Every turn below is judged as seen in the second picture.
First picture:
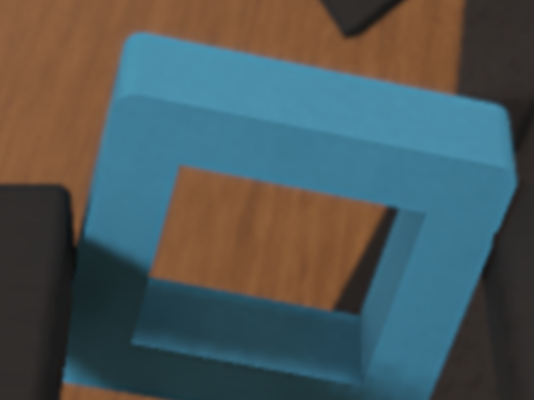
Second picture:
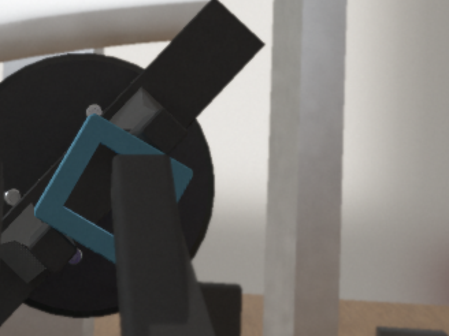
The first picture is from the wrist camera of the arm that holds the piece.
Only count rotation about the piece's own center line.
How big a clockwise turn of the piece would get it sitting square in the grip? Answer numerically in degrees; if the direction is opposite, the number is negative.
+13

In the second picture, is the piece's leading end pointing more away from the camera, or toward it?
Toward
